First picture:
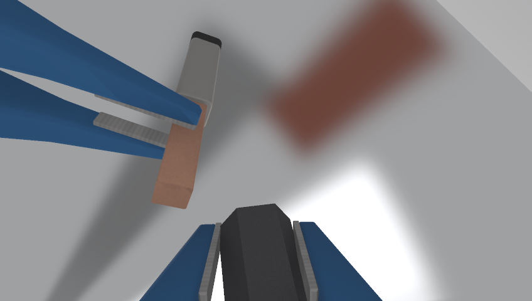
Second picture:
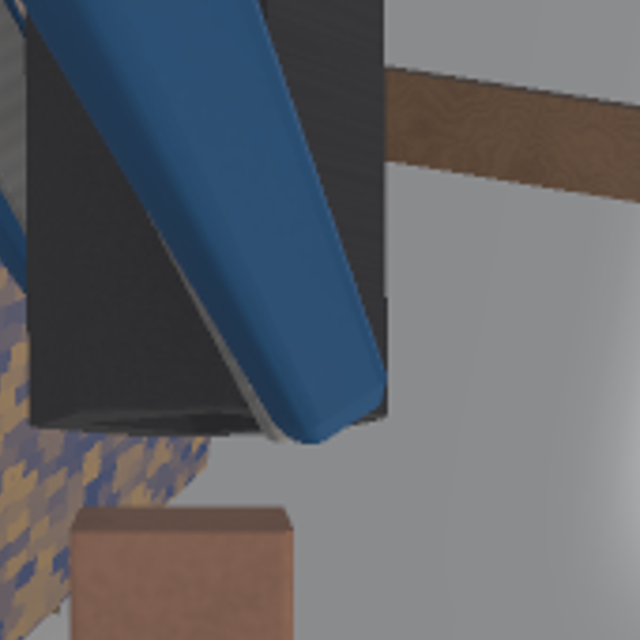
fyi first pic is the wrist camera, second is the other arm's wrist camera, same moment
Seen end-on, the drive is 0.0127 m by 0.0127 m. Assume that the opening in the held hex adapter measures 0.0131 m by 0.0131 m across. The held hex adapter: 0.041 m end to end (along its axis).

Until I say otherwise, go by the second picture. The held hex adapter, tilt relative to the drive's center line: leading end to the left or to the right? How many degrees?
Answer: 0°
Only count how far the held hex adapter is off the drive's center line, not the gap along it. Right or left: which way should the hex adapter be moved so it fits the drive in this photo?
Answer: left
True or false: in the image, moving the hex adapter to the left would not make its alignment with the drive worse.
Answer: True
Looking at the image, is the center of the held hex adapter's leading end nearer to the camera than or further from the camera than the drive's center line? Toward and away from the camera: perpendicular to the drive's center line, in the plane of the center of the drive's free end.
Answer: Further
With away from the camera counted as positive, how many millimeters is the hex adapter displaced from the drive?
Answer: 31.8 mm
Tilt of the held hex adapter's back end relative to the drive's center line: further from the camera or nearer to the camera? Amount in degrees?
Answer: Further, 9°
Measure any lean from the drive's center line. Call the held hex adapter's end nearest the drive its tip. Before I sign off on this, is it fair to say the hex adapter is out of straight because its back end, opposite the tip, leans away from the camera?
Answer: Yes
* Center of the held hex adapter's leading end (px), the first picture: (254, 223)
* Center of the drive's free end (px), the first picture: (171, 195)
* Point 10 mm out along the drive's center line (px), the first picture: (166, 219)
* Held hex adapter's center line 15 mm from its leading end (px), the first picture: (261, 260)
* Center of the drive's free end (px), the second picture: (181, 518)
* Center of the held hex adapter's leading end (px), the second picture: (204, 423)
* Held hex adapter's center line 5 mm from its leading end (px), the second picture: (204, 356)
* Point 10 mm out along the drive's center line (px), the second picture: (180, 348)
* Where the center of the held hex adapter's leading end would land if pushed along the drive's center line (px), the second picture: (204, 466)
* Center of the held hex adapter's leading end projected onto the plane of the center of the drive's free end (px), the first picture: (254, 215)
